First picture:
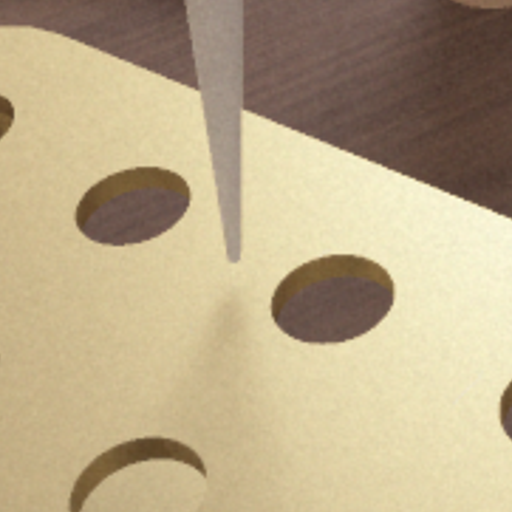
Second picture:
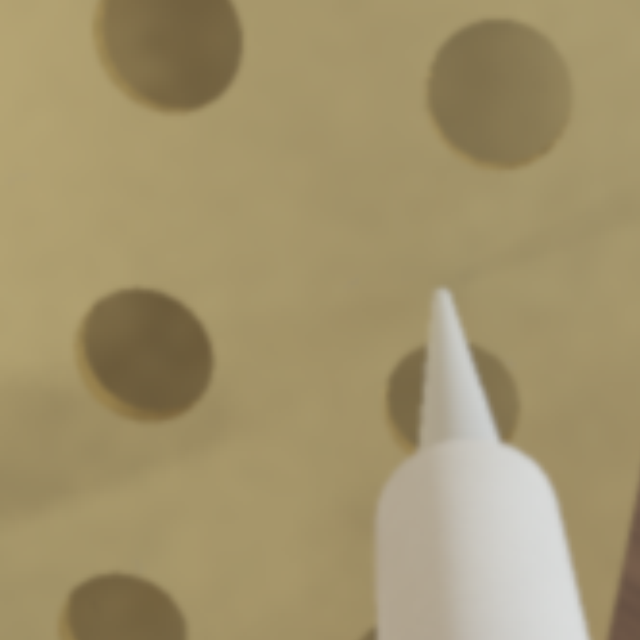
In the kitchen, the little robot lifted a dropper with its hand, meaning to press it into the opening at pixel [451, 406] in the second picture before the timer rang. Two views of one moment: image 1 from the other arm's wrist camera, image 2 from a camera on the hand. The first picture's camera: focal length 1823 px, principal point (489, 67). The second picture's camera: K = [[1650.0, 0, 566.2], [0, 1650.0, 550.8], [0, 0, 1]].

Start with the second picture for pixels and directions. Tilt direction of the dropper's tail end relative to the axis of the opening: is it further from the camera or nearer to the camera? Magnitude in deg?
3° further

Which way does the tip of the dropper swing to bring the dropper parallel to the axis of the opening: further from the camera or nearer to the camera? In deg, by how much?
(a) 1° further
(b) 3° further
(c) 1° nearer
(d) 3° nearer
b

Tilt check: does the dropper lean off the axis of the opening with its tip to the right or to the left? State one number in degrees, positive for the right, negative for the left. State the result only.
-7

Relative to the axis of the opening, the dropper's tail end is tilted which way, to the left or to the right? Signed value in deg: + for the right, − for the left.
7

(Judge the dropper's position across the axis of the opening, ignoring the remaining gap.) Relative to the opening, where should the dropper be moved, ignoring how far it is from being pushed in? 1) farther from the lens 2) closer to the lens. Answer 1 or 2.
1

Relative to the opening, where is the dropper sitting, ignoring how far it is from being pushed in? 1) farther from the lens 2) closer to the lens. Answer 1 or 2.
2
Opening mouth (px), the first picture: (332, 298)
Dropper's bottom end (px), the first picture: (234, 258)
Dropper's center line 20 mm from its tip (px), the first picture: (223, 117)
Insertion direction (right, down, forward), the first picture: [0.10, 0.78, 0.61]
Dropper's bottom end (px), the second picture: (441, 295)
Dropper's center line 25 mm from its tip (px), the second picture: (452, 390)
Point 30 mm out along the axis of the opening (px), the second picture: (429, 512)
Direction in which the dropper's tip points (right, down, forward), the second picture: [-0.10, -0.46, 0.88]
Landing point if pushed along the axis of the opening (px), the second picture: (442, 289)
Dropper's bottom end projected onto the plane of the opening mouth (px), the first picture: (238, 274)

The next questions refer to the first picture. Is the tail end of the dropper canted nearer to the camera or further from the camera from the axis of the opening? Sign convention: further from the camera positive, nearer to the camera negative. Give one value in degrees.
2

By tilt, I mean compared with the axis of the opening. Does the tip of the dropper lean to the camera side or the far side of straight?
It leans to the camera side, by 2°.
